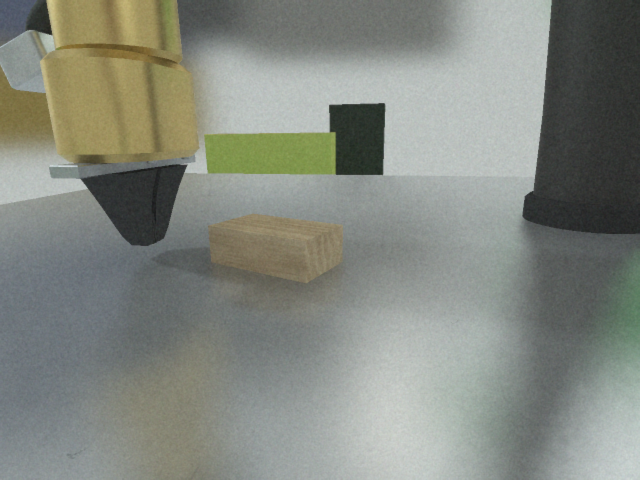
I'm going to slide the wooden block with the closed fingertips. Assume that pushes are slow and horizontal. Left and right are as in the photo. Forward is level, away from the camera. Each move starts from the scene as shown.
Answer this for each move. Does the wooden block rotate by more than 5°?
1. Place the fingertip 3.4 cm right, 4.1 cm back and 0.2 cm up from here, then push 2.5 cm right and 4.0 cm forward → Yes
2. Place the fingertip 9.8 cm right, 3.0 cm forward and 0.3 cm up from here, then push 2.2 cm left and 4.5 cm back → Yes
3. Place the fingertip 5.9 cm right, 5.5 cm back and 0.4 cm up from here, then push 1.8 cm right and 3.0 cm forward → No
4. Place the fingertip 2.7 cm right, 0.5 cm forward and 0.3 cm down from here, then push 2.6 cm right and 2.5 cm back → Yes
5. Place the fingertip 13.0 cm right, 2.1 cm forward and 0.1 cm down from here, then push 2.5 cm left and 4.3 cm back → Yes
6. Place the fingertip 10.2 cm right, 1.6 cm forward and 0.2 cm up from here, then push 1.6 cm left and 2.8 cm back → No
